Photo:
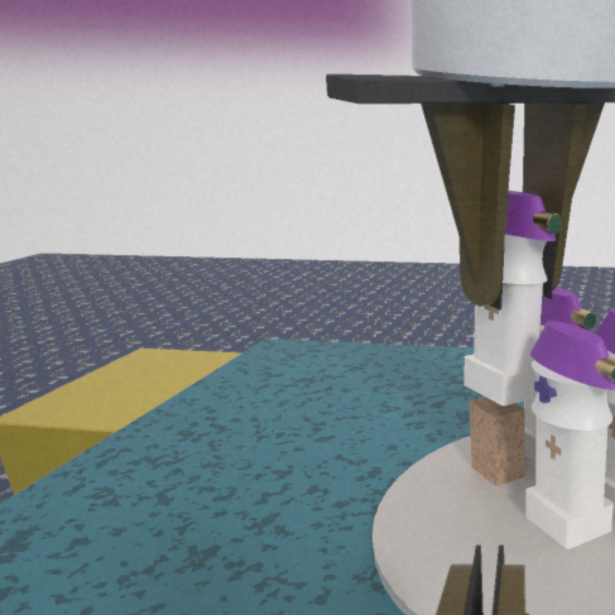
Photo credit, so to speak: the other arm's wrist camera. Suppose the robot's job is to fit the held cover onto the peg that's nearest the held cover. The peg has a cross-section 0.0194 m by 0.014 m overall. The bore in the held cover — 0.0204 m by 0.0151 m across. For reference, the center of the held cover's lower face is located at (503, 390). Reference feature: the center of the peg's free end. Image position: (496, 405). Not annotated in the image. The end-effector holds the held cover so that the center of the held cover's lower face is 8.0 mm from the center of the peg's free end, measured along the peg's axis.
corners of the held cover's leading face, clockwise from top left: (462, 384), (504, 375), (545, 395), (503, 406)
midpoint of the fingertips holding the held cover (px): (510, 297)
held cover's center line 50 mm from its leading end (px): (509, 260)
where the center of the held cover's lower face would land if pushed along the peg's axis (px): (504, 408)
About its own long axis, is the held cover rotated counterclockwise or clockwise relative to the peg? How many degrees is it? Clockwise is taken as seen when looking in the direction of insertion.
counterclockwise, 5 deg
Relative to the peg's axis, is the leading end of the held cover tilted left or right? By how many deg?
left, 3 deg
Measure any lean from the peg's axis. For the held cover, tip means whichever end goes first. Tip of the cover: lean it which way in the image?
Right
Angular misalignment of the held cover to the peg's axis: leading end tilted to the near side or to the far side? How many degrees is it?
0 deg
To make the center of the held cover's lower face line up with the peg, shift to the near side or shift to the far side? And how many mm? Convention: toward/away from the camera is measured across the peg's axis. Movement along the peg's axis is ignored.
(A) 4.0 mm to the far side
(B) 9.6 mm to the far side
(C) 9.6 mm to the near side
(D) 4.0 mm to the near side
A
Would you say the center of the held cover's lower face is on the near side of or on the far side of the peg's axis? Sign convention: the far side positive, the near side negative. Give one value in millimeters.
-4.0
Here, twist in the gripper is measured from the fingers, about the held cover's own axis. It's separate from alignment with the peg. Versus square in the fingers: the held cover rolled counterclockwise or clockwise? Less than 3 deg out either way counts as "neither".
neither
